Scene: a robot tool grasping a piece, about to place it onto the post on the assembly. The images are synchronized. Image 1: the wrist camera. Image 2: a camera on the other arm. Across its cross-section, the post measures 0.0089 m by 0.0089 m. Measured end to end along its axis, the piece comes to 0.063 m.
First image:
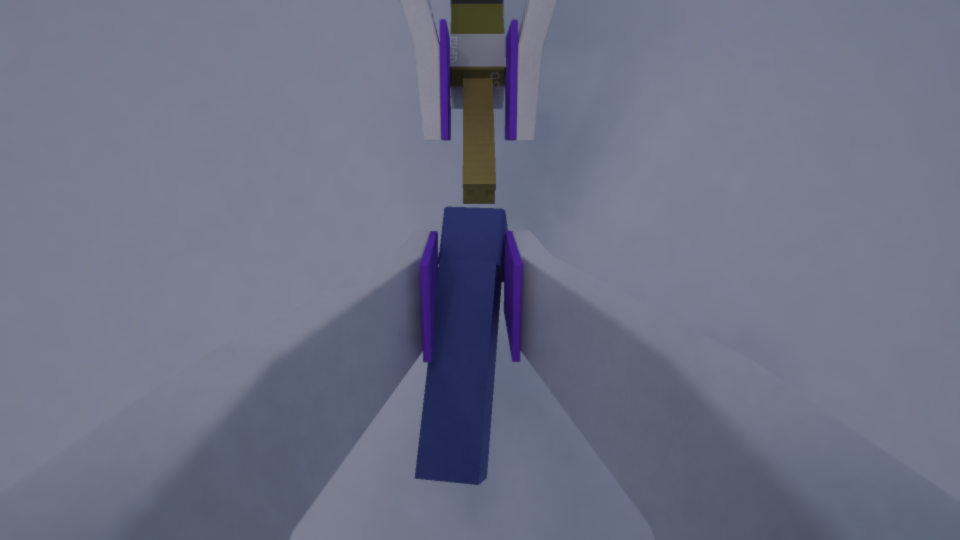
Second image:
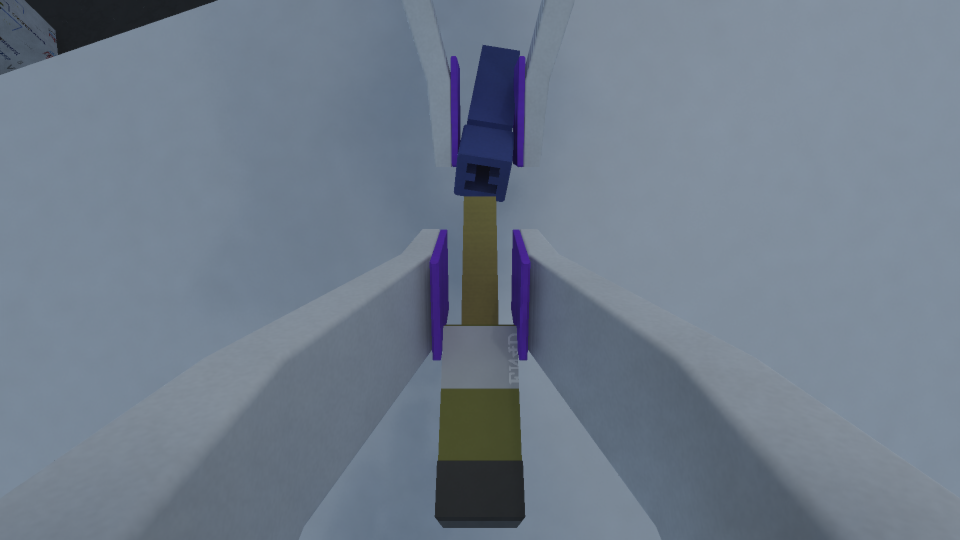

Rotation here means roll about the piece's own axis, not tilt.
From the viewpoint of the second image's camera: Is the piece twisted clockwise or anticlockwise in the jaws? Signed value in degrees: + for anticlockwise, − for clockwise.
-6.8

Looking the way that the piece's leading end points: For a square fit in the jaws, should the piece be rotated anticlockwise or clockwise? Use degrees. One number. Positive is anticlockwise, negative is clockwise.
-6.8

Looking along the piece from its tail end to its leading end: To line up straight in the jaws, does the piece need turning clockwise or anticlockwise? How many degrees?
6.8° clockwise

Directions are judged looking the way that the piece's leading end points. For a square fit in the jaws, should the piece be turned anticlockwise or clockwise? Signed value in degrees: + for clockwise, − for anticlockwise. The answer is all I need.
6.8
